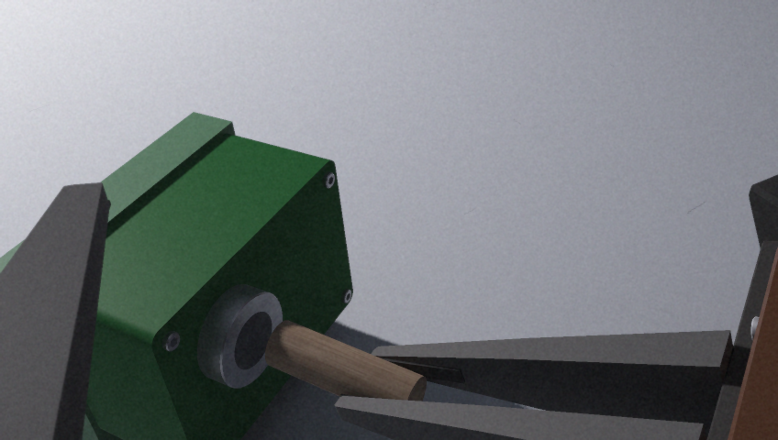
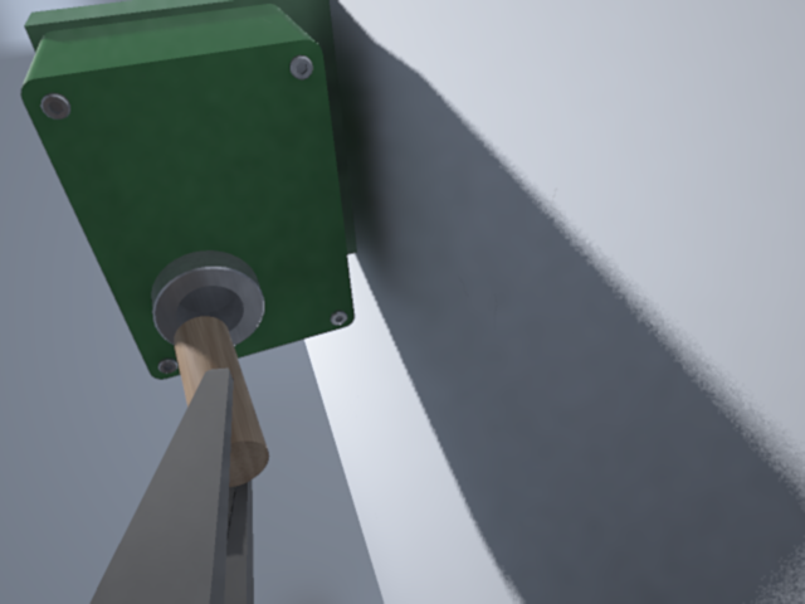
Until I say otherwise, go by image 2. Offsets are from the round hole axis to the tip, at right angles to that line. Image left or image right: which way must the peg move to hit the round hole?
Image right

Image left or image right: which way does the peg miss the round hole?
Image left

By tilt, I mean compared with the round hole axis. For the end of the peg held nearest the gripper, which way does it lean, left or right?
right
